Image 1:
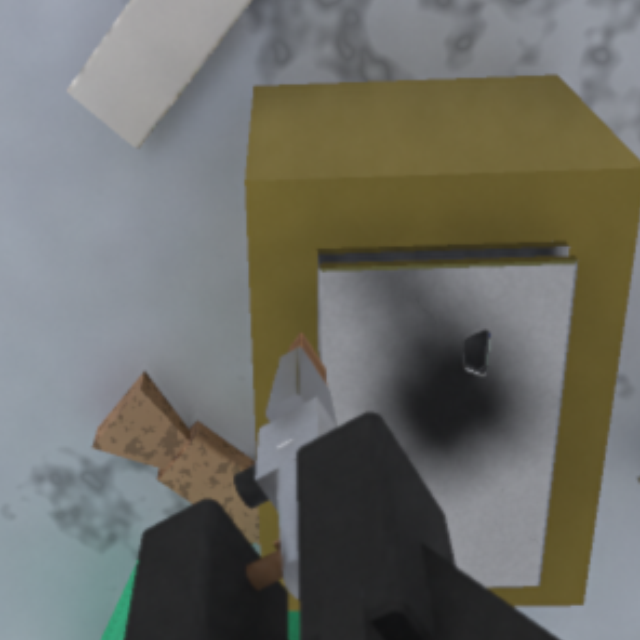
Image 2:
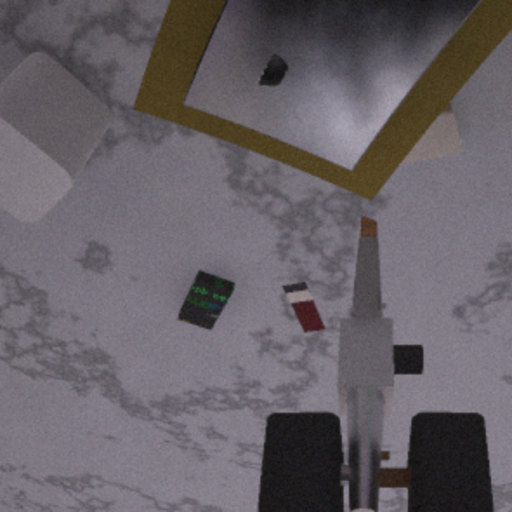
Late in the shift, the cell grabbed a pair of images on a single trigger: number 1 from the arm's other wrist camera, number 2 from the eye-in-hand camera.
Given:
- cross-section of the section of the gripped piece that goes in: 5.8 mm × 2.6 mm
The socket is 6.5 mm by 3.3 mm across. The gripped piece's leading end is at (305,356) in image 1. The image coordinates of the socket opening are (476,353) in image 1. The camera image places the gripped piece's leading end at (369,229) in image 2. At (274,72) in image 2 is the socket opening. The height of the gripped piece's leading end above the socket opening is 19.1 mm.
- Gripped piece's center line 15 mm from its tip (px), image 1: (305,411)
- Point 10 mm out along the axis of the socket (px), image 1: (487,385)
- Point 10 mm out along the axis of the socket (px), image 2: (264,99)
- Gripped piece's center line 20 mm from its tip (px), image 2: (367,325)
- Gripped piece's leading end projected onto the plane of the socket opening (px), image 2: (371,163)
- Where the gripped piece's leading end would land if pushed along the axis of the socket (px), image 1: (302,296)

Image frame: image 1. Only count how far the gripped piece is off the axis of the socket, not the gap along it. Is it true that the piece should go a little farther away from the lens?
Yes

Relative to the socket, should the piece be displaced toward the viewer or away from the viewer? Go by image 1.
Away from the viewer

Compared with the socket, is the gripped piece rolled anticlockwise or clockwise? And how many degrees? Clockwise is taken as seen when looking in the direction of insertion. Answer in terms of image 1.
30° anticlockwise

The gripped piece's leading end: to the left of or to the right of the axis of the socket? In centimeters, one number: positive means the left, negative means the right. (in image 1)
2.1

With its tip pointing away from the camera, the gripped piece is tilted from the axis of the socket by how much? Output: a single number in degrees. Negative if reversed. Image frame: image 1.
1
